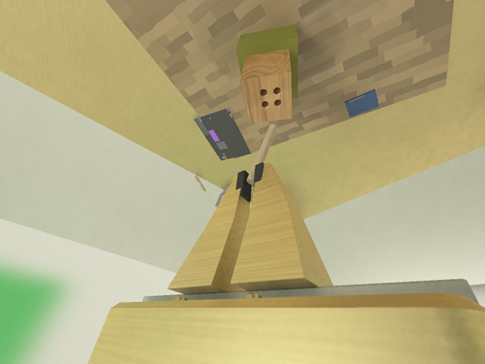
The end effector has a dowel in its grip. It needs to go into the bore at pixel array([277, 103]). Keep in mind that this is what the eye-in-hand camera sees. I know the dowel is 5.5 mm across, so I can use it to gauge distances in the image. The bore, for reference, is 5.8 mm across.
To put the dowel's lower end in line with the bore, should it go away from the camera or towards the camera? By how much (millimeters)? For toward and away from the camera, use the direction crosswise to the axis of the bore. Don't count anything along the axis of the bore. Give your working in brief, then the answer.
Tip at (273, 127), bore at (277, 103)
Gap along the axis ≈ 46.7 mm
Pushed straight in, it lands at (274, 91)
Its miss has a component of 12.3 px towards the camera
Scale that way ≈ 1.13 px/mm
Offset = 12.3 / 1.13 = 10.9 mm
Answer: 10.9 mm away

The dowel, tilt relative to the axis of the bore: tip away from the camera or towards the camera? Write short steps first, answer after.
Tip at (273, 127)
30 mm back along its center line: (258, 162)
If it were straight, that would be at (273, 159)
The difference has a component of 5.1 px away from the camera
At about 1.19 px/mm, that's 5.1 / 1.19 = 4.3 mm
Its tail end leans asin(4.3 / 30) = 8° that way, so its tip points towards the camera
Answer: towards

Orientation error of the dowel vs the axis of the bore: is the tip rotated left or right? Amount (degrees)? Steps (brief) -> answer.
Tip at (273, 127)
30 mm back along its center line: (258, 162)
If it were straight, that would be at (273, 159)
The difference has a component of 14.5 px left
At about 1.71 px/mm, that's 14.5 / 1.71 = 8.5 mm
Its tail end leans asin(8.5 / 30) = 16° that way, so its tip points right
Answer: 16° right

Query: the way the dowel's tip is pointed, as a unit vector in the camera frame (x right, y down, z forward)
[0.37, -0.81, 0.45]
